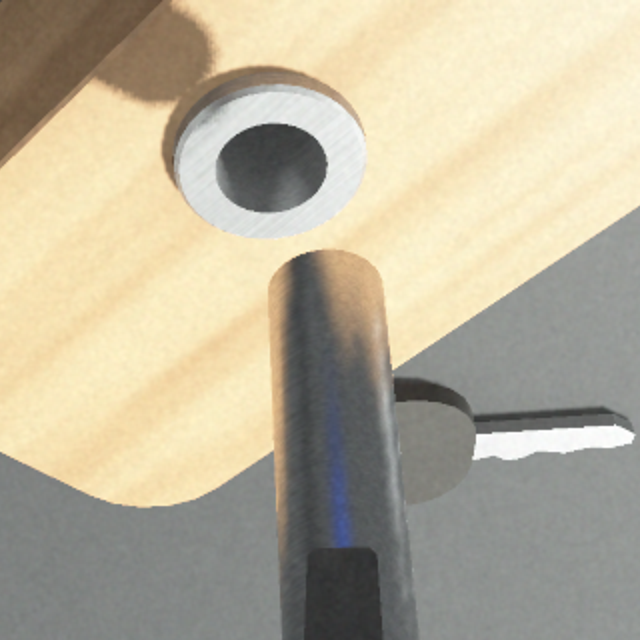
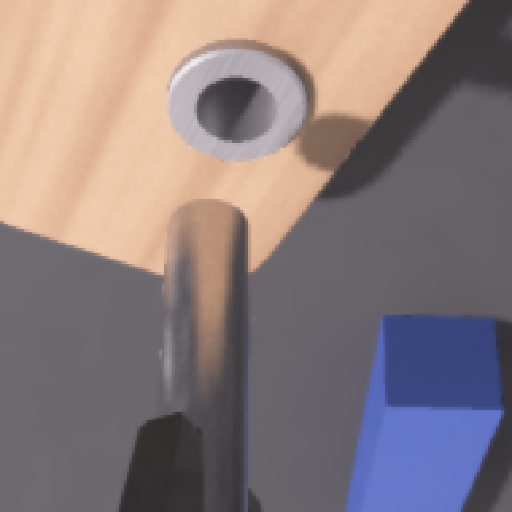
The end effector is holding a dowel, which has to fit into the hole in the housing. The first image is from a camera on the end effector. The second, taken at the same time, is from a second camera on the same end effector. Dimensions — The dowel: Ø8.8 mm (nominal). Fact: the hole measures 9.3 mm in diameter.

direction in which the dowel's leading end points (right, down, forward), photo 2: [0.04, -0.86, 0.50]
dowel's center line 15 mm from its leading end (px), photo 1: (336, 449)
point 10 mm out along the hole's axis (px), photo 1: (281, 256)
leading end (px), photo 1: (325, 292)
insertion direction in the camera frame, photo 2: [0.08, -0.87, 0.48]
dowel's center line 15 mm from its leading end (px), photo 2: (204, 341)
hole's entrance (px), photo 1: (271, 169)
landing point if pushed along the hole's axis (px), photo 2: (217, 126)
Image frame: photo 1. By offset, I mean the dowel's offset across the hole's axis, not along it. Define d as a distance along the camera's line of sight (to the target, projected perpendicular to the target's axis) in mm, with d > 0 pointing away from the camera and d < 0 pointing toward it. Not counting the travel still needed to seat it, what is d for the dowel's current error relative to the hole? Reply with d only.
-1.1
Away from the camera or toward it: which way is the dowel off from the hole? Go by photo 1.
toward
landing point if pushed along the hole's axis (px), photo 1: (306, 153)
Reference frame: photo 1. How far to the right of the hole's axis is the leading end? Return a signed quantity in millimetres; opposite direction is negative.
3.0
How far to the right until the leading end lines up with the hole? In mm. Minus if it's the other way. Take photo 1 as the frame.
-3.0
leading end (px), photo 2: (208, 228)
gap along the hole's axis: 15.5 mm
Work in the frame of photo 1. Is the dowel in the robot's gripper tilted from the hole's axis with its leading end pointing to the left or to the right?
right
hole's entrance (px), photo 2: (236, 110)
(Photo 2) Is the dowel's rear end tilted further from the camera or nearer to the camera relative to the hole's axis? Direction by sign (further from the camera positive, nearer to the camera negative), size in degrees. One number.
-1
